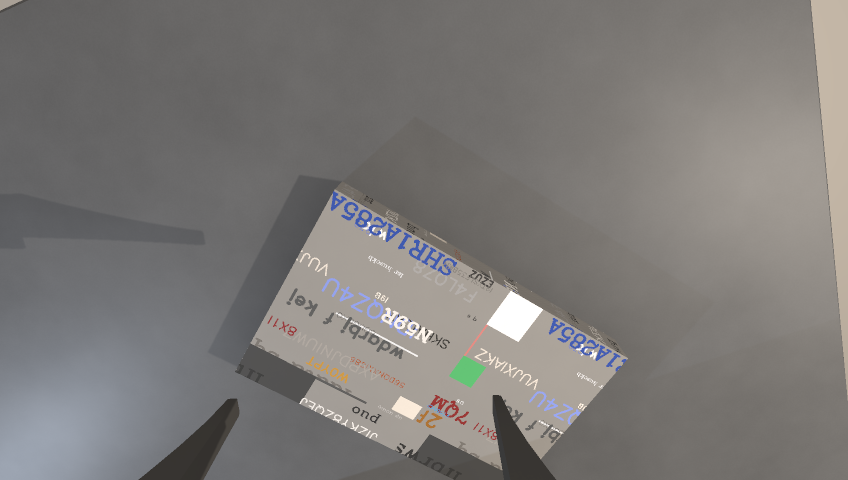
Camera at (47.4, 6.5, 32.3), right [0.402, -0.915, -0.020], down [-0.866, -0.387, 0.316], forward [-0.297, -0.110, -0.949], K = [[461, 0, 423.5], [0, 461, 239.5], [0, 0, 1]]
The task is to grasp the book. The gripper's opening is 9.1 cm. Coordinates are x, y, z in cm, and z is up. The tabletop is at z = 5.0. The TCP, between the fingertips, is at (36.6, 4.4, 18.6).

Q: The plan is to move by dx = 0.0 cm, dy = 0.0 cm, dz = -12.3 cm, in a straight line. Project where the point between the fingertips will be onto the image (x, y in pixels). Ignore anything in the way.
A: (393, 272)

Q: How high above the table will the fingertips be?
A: 1.3 cm

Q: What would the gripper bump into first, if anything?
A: The book

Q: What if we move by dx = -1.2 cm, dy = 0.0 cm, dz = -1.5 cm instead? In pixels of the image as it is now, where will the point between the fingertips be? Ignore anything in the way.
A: (358, 402)

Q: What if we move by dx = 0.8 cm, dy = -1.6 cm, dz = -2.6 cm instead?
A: (415, 361)
